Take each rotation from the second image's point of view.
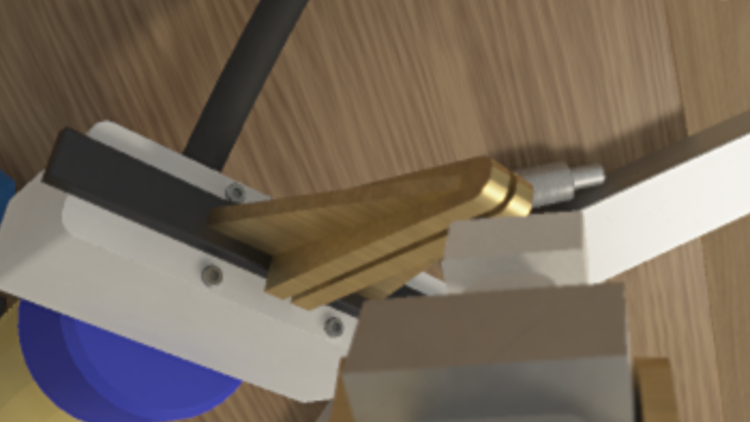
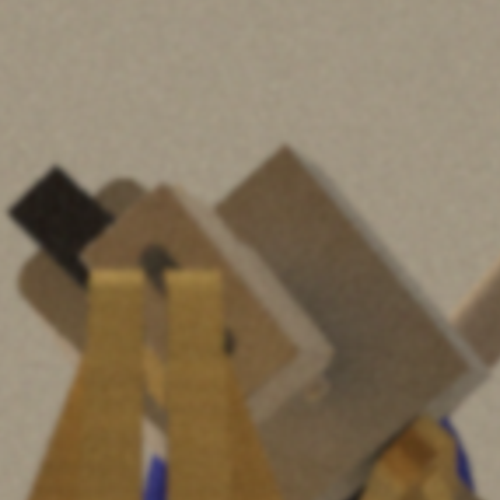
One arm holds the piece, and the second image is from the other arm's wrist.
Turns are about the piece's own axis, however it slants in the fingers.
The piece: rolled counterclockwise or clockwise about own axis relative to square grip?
Clockwise
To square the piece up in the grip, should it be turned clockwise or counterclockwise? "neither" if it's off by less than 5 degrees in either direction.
Counterclockwise
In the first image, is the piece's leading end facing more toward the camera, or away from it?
Away
